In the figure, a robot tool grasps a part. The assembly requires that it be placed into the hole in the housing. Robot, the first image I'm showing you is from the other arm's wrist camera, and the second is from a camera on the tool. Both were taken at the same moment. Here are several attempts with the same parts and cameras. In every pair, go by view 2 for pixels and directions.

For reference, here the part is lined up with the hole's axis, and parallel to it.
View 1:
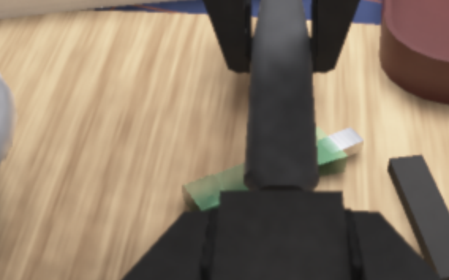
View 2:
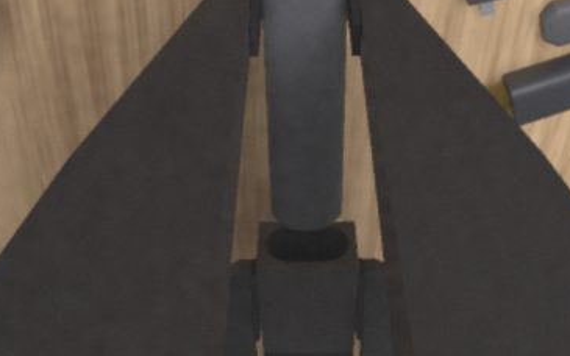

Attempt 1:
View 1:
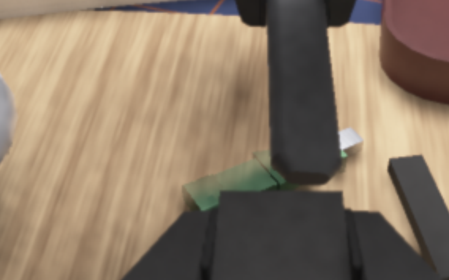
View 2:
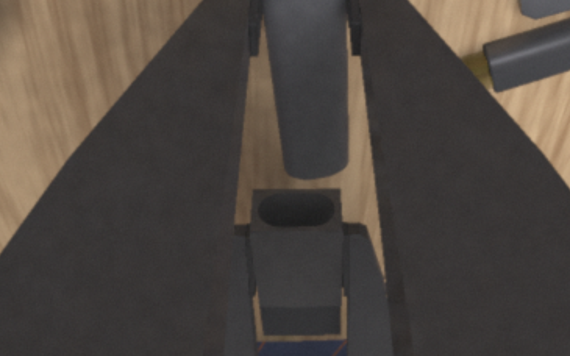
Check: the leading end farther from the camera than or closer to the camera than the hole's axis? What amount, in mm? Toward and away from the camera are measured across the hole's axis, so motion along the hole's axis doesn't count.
1.2 mm farther
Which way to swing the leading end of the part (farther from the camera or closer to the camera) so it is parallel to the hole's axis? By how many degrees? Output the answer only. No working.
11.3° closer
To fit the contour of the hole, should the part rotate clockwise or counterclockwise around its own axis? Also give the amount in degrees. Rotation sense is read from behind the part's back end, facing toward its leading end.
8.6° clockwise
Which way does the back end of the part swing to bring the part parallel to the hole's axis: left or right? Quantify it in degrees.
1.9° right
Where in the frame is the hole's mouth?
[296, 209]

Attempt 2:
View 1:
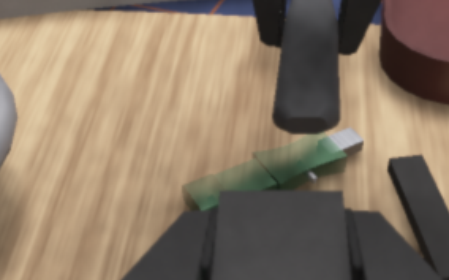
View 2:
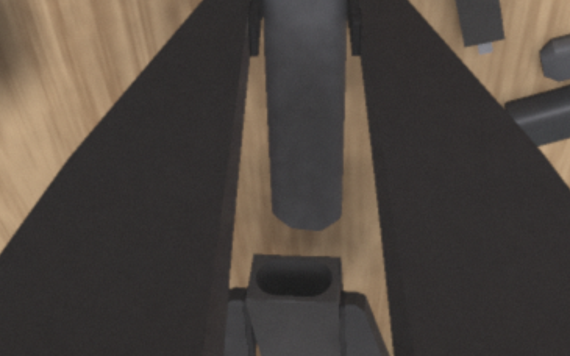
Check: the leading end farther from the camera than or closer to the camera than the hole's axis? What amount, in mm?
3.1 mm closer
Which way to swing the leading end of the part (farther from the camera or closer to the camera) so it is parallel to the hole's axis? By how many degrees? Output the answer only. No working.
6.0° farther
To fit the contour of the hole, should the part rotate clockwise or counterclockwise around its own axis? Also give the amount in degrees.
3.1° counterclockwise
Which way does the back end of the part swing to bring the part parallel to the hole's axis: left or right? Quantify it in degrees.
4.4° left
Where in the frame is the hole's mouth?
[294, 277]

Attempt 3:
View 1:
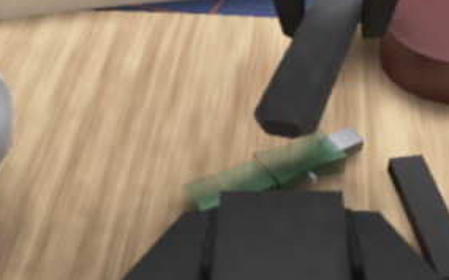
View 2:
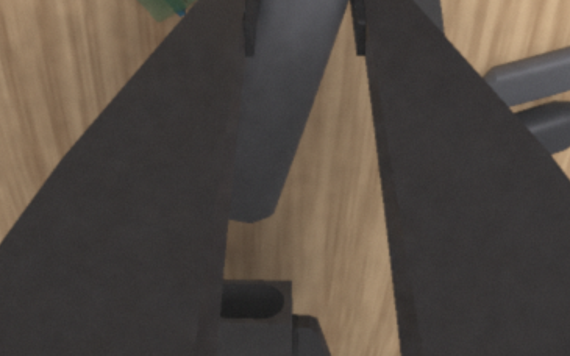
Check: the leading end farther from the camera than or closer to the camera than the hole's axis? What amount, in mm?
1.8 mm farther
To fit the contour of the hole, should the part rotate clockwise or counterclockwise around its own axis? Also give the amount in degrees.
0.0°
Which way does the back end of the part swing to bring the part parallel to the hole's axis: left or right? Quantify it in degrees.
15.2° left
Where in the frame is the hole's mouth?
[245, 301]

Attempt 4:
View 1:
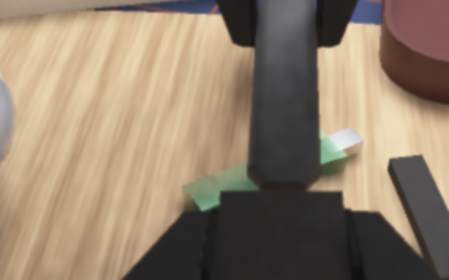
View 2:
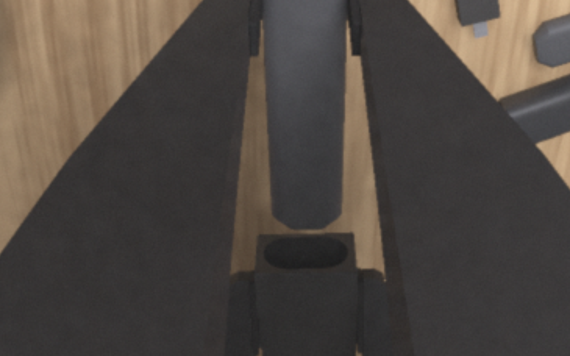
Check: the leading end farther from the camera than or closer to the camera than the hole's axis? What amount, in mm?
0.2 mm farther
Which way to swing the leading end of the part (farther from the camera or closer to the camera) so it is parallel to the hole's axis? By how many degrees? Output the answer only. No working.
7.0° closer
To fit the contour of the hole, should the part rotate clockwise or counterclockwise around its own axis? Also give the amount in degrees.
0.0°
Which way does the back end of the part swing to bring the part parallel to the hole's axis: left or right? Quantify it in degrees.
0.8° left
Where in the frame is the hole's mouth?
[305, 252]

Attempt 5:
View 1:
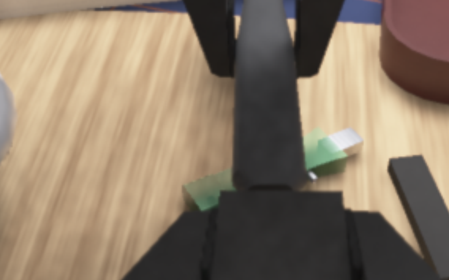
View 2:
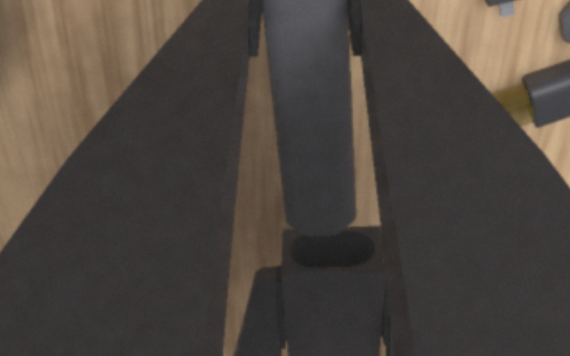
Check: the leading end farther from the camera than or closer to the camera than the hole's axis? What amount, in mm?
0.2 mm closer
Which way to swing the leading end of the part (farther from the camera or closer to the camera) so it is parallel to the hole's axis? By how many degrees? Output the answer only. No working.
1.4° farther
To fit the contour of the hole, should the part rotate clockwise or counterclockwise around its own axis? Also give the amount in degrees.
0.0°
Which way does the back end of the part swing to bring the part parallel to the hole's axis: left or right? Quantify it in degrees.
2.1° right
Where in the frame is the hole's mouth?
[332, 249]
